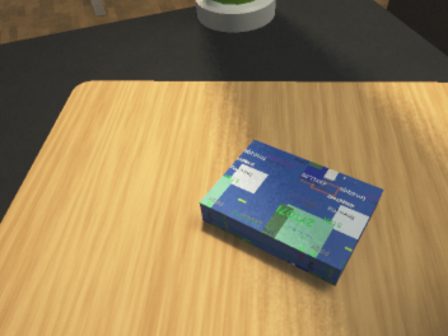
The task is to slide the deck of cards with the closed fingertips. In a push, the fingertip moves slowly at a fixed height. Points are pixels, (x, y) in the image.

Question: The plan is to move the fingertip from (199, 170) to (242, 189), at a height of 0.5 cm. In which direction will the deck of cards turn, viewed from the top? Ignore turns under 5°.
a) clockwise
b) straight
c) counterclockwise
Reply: b
